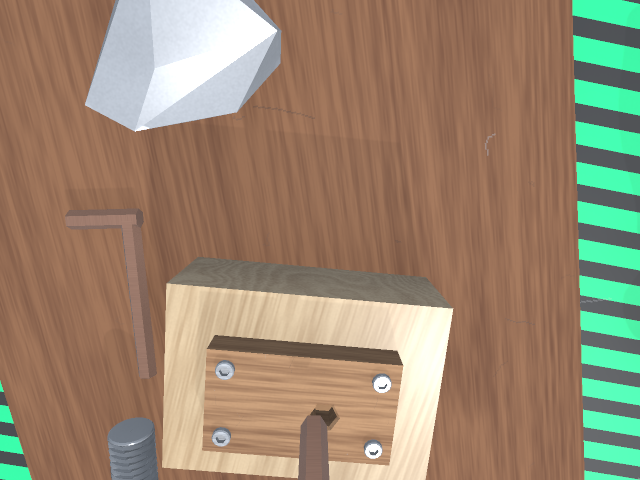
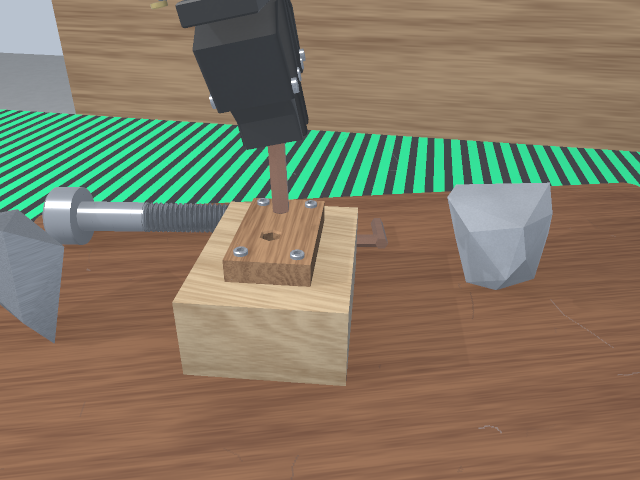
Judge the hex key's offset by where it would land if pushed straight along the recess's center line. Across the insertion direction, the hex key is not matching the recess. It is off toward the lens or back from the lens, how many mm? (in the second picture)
Back from the lens, 2.2 mm.
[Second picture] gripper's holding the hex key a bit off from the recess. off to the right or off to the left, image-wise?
to the right
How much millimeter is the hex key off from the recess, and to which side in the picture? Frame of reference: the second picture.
4.2 mm to the right
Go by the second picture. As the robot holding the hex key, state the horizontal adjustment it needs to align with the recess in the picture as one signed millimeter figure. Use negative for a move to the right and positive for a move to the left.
+4.2 mm
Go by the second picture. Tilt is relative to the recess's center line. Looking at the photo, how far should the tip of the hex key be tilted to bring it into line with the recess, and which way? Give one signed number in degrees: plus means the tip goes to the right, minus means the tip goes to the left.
-2°
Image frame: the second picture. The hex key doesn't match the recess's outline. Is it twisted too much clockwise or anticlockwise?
anticlockwise
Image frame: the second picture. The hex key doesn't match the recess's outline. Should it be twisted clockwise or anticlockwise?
clockwise
